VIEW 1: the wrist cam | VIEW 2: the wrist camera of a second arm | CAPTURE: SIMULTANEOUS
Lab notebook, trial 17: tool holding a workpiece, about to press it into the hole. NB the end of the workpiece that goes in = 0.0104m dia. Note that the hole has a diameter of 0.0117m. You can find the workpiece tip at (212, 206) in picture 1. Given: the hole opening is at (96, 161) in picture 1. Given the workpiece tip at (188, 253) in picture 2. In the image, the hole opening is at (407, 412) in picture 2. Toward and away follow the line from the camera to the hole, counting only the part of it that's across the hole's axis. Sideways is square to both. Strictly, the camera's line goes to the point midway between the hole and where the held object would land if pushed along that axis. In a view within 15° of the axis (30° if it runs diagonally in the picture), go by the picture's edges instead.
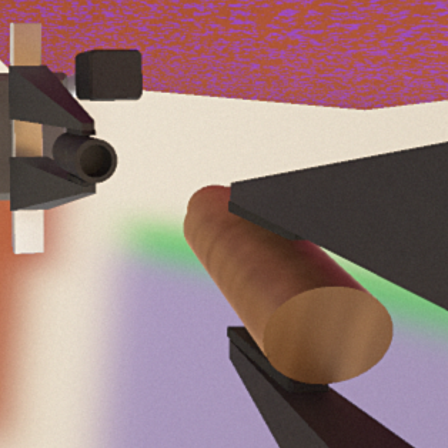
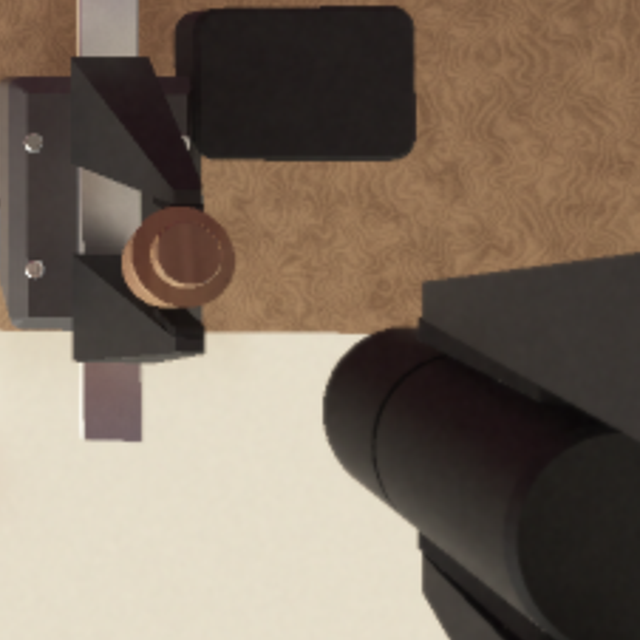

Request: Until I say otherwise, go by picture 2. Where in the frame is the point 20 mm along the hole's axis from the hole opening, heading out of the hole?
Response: (301, 348)
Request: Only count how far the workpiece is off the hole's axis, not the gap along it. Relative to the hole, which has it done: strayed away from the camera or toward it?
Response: away
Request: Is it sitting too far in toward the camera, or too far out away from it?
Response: Too far out away from it
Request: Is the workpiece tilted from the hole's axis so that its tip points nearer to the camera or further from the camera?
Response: Nearer
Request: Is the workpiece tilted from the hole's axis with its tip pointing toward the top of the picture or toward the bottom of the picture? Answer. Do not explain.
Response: Up
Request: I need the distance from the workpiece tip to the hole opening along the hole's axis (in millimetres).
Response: 65 mm
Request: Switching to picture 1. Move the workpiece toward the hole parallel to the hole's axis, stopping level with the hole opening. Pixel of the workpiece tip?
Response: (85, 155)
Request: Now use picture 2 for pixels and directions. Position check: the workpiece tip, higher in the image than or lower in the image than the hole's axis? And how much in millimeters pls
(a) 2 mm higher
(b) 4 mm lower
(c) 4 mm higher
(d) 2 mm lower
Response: c
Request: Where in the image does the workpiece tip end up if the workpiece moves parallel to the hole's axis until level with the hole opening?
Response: (447, 388)
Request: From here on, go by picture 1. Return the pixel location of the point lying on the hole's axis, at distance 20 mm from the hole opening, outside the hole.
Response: (123, 172)
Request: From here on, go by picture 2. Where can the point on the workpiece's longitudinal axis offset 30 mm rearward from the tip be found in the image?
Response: (166, 264)
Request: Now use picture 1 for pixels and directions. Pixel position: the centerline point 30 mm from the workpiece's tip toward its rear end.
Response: (304, 311)
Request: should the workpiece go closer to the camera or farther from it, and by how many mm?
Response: farther from the camera, 4 mm
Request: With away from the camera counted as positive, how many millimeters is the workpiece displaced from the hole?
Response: -4 mm
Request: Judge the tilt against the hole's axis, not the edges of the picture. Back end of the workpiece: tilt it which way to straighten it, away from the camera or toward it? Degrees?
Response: Away from the camera, 5.4°
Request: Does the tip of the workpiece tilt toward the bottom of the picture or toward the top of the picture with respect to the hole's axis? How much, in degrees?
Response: Up, 17.7 degrees
